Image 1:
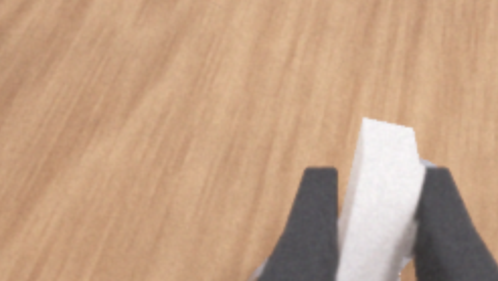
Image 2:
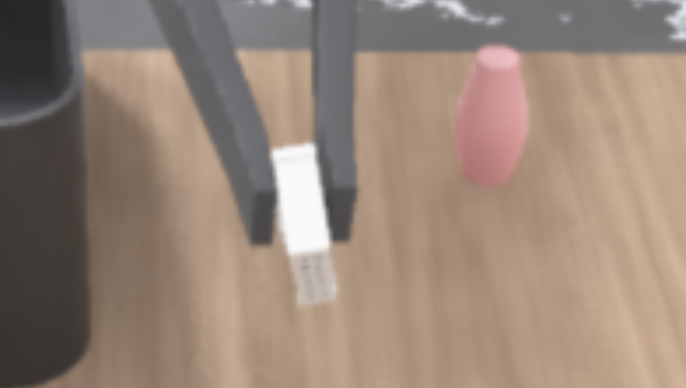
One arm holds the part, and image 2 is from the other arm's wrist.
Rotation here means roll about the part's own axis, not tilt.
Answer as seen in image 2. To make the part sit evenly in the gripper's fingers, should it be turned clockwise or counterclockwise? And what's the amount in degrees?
12° clockwise
